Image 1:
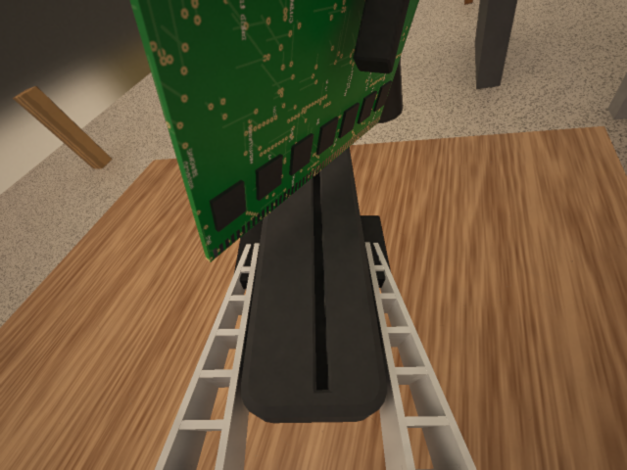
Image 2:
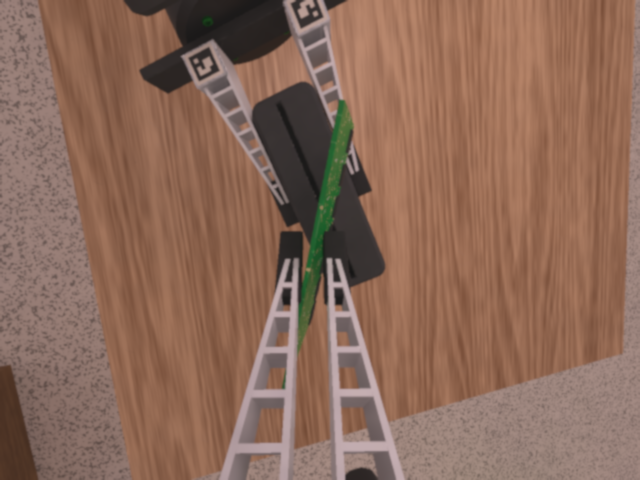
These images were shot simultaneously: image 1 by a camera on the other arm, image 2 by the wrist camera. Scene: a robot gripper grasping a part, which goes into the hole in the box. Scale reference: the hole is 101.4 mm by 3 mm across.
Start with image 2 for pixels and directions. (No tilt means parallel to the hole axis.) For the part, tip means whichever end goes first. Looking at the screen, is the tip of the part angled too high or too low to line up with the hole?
Too high
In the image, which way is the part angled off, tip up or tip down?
Tip up
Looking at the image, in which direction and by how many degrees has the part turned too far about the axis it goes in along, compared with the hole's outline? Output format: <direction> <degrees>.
clockwise 35.4
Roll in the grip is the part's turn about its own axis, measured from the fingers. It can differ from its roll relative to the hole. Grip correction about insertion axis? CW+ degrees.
-10.9°
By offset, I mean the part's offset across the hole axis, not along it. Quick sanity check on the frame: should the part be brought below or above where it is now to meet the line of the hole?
Above
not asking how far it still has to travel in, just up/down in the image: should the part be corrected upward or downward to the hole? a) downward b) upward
b
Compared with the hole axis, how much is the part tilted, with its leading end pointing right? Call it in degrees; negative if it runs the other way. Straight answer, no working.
6.9
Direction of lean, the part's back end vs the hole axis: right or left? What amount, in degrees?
6.9 degrees left
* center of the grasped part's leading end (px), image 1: [317, 171]
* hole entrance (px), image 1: [317, 224]
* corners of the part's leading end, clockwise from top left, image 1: [214, 253], [372, 123], [375, 124], [218, 256]
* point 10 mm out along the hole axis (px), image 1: [318, 203]
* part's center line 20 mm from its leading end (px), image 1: [326, 118]
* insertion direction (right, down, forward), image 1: [0.00, 0.62, 0.79]
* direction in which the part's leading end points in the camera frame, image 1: [-0.13, 0.63, 0.77]
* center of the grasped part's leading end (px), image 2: [330, 227]
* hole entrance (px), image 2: [318, 195]
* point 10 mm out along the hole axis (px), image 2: [317, 196]
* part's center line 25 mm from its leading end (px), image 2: [323, 240]
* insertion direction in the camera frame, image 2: [0.04, -0.20, 0.98]
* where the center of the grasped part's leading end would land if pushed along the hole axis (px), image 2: [330, 224]
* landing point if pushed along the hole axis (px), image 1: [316, 190]
